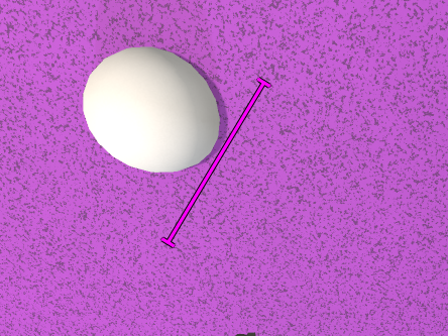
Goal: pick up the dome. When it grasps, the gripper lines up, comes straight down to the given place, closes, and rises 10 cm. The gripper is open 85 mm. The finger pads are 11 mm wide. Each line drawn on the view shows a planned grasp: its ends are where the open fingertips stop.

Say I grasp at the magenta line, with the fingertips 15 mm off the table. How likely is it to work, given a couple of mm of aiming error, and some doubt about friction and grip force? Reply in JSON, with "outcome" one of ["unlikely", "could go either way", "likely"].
{"outcome": "unlikely"}
